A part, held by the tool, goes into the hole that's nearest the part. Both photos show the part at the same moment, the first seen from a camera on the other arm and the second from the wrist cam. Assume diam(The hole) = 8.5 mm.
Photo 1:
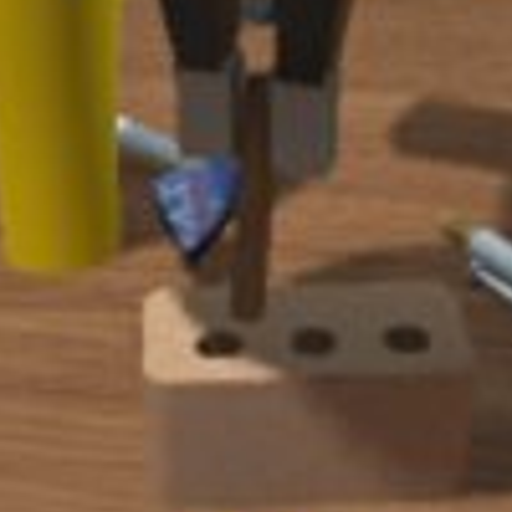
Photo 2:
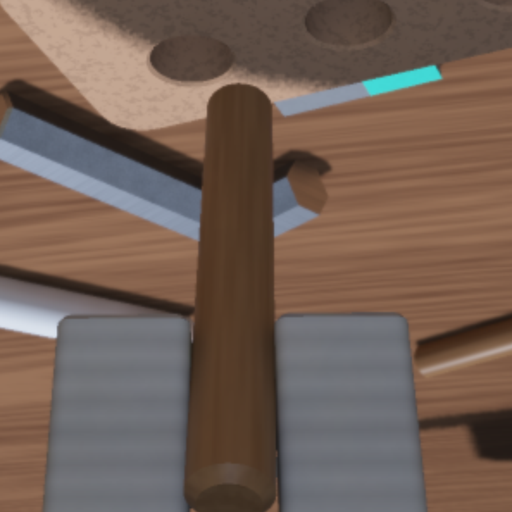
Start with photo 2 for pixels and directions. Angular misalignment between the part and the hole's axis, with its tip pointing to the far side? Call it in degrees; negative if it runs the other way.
19

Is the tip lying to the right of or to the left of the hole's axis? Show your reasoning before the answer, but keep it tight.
Tip at (239, 103), hole at (191, 61)
Gap along the axis ≈ 5.6 mm
Pushed straight in, it lands at (238, 55)
Its miss has a component of 47.2 px right
Scale that way ≈ 9.97 px/mm
Offset = 47.2 / 9.97 = 4.7 mm
Answer: Right

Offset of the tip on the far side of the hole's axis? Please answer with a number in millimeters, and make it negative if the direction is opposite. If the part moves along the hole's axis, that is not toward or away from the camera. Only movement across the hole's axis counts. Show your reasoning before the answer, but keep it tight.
Photo 2: tip at (239, 103), hole at (191, 61)
Photo 1: tip at (246, 319), hole at (218, 344)
Let g be the gap along the axis, d the offset away from photo 2's camera, and s the offset to the right in photo 2
s ≈ 4.7 mm
In photo 2 it looks 3.9 mm out along the axis: 0.82 g + 0.57 d - 0.01 s = 3.9
In photo 1 it looks 4.3 mm out along the axis: 0.83 g - 0.52 d - 0.21 s = 4.3
Solving: g = 5.6 mm, d = -1.2 mm
Answer: -1.2

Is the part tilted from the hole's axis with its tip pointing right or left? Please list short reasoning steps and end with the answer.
Tip at (239, 103)
30 mm back along its center line: (233, 353)
If it were straight, that would be at (245, 418)
The difference has a component of 13.2 px left
At about 12.76 px/mm, that's 13.2 / 12.76 = 1.0 mm
Its rear end leans asin(1.0 / 30) = 2° that way, so its tip points right
Answer: Right
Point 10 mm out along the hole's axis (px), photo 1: (217, 296)
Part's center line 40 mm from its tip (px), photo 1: (263, 88)
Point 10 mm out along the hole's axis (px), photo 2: (190, 148)
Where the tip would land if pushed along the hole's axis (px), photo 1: (246, 346)

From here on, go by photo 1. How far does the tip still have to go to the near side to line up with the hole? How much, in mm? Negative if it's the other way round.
-0.7
